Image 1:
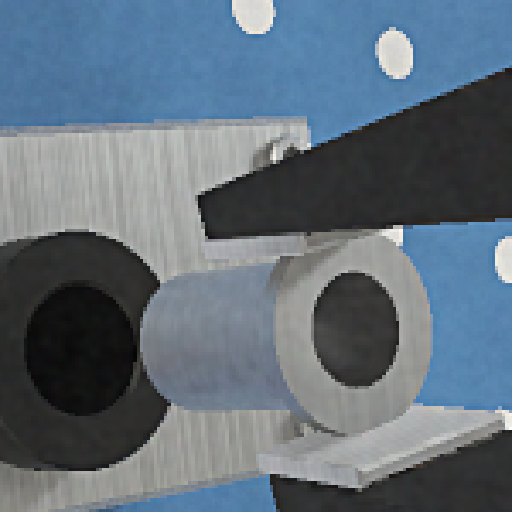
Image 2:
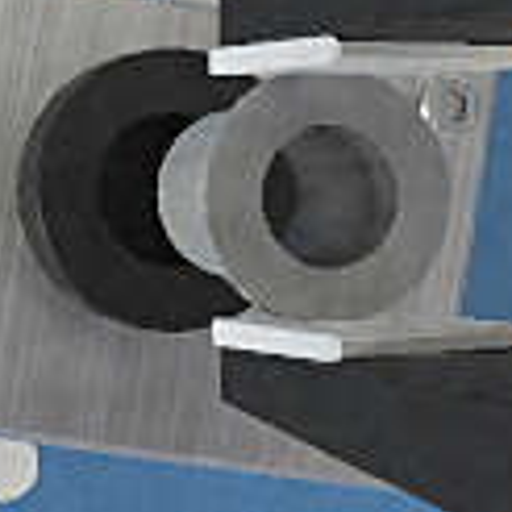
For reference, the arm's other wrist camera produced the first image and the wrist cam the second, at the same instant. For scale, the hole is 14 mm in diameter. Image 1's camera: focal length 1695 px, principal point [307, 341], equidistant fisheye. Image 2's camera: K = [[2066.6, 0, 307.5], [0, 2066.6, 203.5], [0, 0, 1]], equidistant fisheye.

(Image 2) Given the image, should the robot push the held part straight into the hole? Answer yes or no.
Yes. It's lined up and straight, so push it straight in.
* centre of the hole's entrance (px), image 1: [84, 350]
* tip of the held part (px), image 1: [197, 341]
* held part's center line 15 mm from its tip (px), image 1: [296, 334]
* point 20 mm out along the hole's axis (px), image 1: [195, 342]
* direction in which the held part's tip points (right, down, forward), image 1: [-0.64, 0.04, 0.77]
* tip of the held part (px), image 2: [238, 193]
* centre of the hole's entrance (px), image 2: [176, 190]
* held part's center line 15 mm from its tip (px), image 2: [294, 195]
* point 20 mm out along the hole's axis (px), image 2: [236, 192]
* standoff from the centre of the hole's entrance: 20 mm
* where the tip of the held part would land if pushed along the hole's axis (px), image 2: [176, 190]
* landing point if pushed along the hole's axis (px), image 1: [84, 349]
